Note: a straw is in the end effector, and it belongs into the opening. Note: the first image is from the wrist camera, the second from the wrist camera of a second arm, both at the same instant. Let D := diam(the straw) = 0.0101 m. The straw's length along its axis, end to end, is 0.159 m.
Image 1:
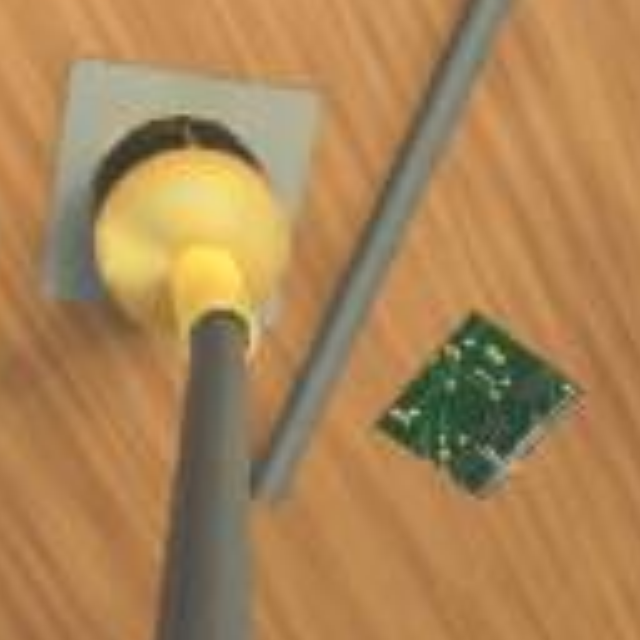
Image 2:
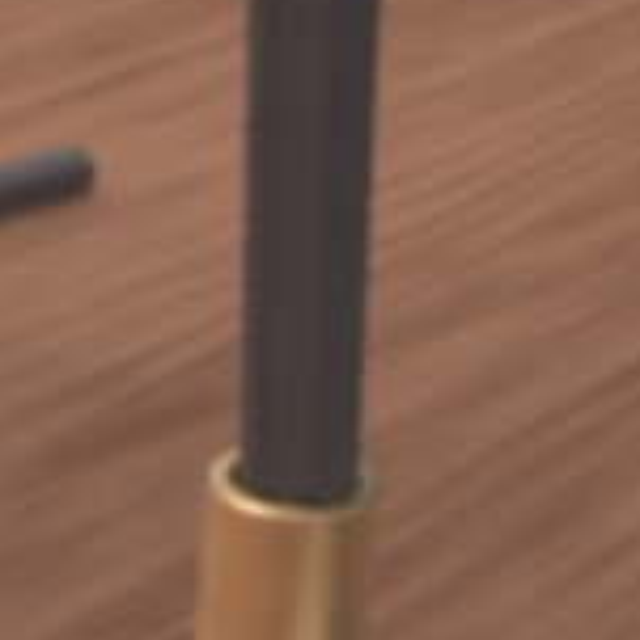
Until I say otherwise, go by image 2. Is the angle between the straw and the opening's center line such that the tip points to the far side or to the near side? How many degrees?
10° to the far side
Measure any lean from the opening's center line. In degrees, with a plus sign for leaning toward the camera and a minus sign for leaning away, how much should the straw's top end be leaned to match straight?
-10°
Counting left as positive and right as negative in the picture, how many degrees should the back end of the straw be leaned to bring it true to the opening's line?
-3°
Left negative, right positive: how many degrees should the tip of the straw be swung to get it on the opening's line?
-3°
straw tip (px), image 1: (218, 341)
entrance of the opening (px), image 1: (220, 337)
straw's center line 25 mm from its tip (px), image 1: (216, 381)
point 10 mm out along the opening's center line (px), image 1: (226, 359)
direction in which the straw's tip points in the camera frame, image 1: [0.04, -0.24, 0.97]
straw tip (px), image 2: (298, 462)
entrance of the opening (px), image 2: (295, 477)
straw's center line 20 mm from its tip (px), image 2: (305, 259)
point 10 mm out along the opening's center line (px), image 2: (304, 370)
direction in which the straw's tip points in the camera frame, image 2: [0.07, 0.81, 0.58]
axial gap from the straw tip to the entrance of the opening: 0.17 cm
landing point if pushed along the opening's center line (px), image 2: (297, 479)
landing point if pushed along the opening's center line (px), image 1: (217, 337)
